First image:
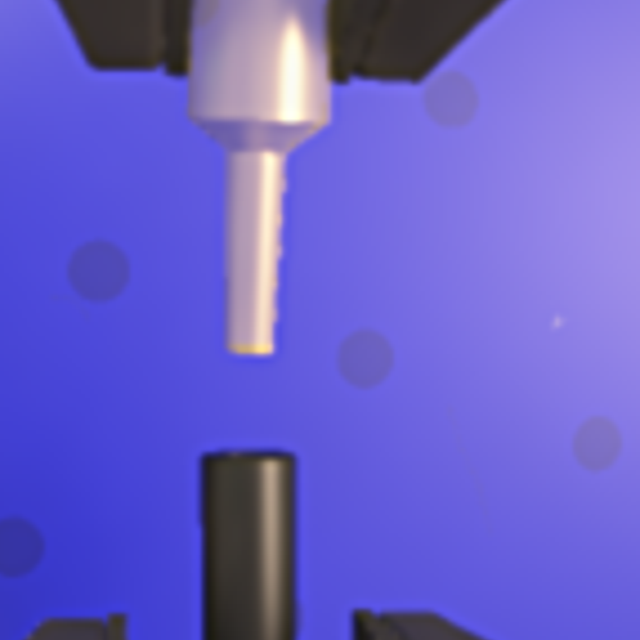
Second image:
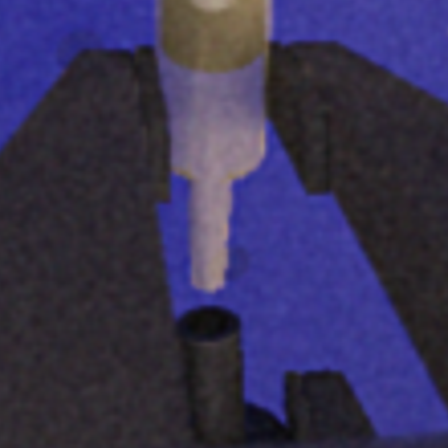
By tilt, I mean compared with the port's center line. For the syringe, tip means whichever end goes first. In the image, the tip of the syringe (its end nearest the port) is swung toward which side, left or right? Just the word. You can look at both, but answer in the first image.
left
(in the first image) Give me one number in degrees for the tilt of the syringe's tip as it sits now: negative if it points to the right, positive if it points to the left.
+3°
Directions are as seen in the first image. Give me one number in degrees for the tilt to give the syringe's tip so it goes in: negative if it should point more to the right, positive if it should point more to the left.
-3°
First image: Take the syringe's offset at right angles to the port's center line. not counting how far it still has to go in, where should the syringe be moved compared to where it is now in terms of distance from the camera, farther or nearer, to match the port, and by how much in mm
farther, 3.9 mm
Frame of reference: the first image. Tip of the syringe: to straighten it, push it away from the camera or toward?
Toward
